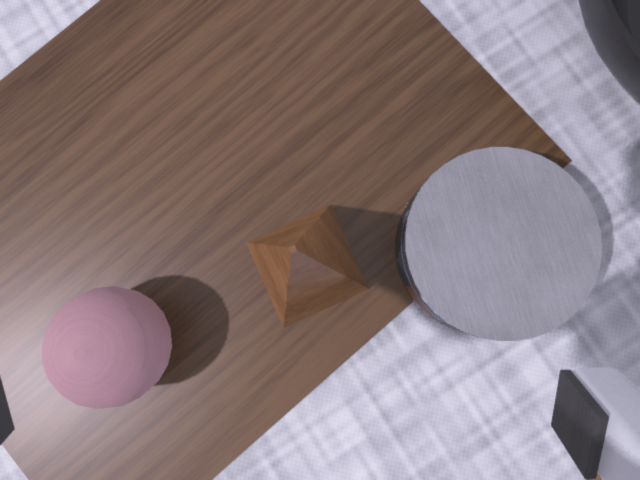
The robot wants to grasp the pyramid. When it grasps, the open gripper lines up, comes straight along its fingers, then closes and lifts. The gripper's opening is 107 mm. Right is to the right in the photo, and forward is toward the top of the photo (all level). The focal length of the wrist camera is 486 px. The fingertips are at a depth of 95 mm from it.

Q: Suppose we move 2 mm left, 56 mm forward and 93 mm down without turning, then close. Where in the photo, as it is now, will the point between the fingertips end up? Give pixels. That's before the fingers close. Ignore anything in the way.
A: (299, 201)

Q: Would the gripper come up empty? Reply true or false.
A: true

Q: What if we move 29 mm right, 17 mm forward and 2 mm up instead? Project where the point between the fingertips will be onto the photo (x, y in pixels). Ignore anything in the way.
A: (429, 312)

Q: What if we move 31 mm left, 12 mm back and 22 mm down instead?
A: (160, 430)

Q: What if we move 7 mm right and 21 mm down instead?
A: (316, 379)

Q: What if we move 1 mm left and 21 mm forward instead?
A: (274, 293)
